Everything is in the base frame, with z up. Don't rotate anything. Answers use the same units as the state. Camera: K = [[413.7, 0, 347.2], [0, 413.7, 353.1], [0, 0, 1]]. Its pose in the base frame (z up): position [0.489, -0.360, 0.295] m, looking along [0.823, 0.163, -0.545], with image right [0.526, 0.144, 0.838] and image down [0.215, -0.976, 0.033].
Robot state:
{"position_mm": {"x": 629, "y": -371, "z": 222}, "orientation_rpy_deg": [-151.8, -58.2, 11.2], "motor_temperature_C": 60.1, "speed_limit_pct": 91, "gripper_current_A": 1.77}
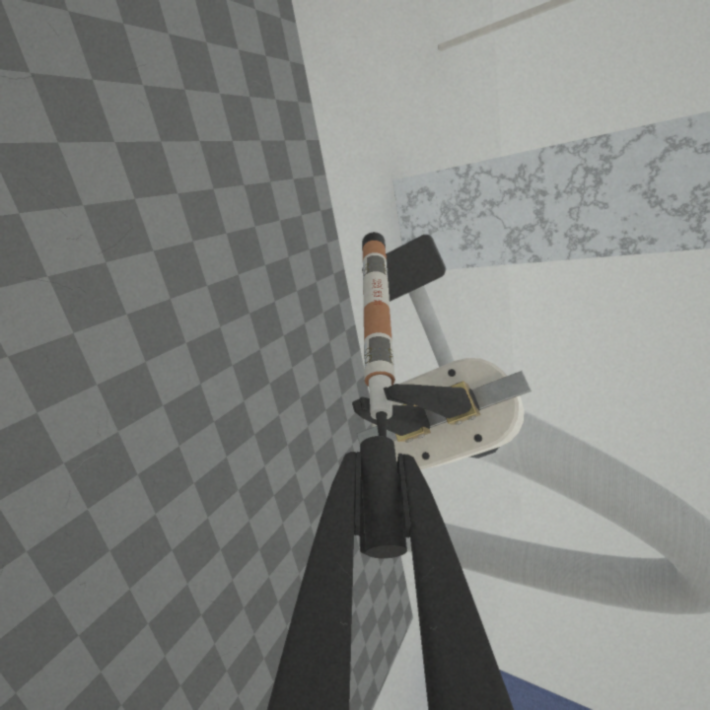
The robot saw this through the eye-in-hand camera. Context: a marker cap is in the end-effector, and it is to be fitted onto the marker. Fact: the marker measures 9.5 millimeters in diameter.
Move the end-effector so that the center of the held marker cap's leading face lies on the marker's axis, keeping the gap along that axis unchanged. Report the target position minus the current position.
{"x": 1, "y": 0, "z": 2}

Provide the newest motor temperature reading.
60.1 C

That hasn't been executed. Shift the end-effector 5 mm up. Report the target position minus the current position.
{"x": 0, "y": 0, "z": 5}
